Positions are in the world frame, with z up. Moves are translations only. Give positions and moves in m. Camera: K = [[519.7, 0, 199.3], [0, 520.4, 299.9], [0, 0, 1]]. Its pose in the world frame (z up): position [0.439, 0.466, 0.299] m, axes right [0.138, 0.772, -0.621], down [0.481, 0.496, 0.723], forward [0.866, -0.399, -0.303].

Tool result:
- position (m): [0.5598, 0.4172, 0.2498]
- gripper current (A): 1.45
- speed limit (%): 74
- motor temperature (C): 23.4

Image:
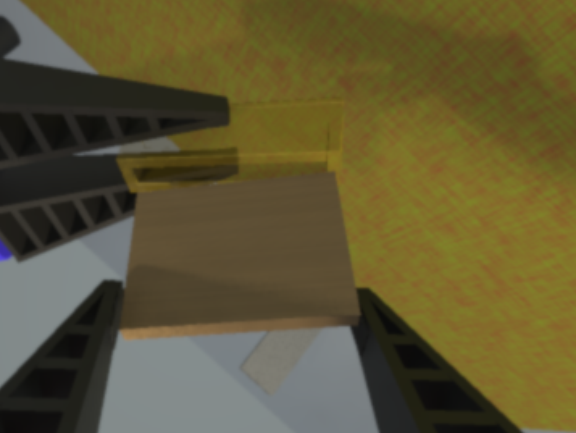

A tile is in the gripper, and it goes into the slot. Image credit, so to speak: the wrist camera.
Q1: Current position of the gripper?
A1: [0.5598, 0.4172, 0.2498]

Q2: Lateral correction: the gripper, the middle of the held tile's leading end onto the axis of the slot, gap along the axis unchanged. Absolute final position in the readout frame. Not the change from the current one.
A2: [0.5604, 0.4140, 0.2516]
